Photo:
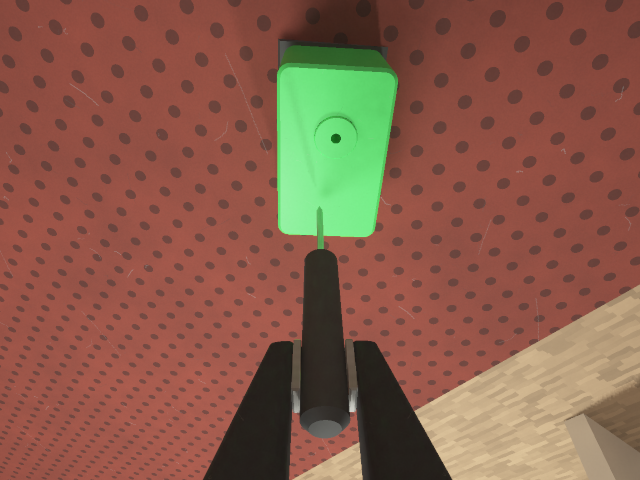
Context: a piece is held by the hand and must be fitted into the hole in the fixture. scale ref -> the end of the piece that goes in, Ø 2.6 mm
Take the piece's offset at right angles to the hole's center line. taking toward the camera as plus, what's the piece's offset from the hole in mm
-28 mm

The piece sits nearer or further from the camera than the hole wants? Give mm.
Further, 28 mm.

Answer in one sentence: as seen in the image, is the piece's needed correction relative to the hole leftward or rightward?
Its needed correction is rightward.

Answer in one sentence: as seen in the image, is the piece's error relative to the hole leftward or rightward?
Its error is leftward.

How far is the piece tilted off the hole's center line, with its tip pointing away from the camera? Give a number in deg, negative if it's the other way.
0

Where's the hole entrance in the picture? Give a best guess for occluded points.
[335, 138]

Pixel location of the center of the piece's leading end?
[319, 206]

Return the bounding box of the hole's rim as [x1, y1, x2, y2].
[330, 133, 341, 143]

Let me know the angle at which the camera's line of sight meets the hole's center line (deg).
20 degrees

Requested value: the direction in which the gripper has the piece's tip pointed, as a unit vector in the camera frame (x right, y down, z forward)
[-0.01, -0.57, 0.82]

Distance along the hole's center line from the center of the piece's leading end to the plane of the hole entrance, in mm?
3 mm

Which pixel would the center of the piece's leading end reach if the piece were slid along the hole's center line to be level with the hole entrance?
[319, 203]
